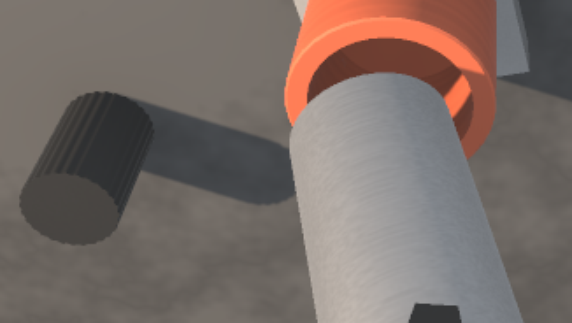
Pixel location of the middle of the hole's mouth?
(390, 105)
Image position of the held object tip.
(371, 135)
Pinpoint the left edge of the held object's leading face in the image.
(289, 141)
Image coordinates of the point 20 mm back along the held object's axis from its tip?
(396, 234)
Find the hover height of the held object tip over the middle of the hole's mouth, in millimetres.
6.1
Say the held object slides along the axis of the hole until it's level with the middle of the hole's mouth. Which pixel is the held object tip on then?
(375, 110)
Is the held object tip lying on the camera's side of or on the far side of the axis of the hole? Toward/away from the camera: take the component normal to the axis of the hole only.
far side
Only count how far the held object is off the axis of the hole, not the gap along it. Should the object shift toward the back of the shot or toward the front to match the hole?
Toward the front
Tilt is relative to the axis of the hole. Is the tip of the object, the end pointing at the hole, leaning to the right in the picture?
No
